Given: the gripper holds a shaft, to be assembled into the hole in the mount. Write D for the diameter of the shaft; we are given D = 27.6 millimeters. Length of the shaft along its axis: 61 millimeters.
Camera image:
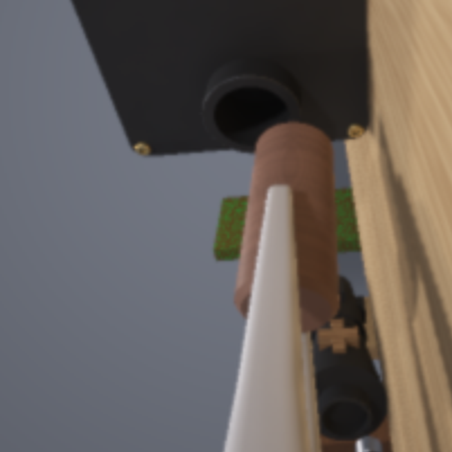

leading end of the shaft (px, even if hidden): (294, 148)
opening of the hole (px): (251, 117)
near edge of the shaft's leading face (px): (296, 123)
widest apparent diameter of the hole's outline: 76 px
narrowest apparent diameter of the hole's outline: 59 px
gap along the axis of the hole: 12.3 mm
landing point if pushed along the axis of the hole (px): (294, 126)
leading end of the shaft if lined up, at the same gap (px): (249, 139)
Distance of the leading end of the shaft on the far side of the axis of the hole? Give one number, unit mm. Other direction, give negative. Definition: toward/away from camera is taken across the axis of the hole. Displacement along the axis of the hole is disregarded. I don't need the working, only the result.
3.6
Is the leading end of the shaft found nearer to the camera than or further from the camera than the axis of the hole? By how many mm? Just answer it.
further, 3.6 mm
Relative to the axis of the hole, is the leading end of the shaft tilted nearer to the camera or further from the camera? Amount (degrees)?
nearer, 1°
